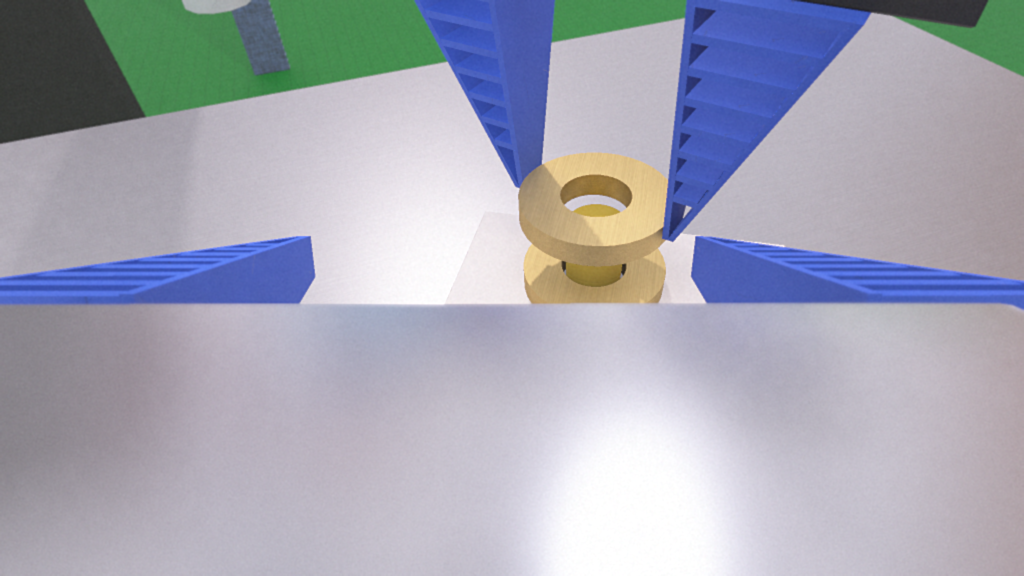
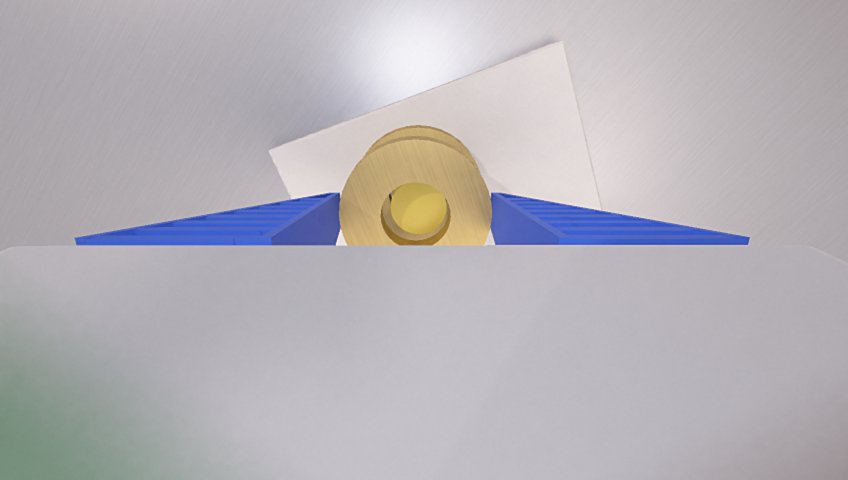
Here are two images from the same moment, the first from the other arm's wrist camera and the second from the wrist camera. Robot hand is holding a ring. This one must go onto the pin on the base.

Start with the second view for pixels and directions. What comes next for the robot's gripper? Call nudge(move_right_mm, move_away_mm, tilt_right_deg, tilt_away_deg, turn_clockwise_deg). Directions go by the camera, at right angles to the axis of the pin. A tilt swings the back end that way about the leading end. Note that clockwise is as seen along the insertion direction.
nudge(0.9, 0.1, 0, 0, 0)
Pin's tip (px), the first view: [596, 221]
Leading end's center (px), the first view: [594, 215]
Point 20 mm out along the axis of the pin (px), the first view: [601, 163]
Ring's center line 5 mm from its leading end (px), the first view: [595, 201]
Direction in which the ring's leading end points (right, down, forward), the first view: [0.04, 0.70, 0.71]
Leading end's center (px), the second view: [415, 209]
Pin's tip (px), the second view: [418, 207]
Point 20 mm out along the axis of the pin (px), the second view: [419, 229]
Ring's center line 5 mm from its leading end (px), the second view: [415, 214]
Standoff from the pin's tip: 2 mm
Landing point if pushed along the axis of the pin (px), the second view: [415, 207]
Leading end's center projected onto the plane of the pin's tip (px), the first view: [594, 220]
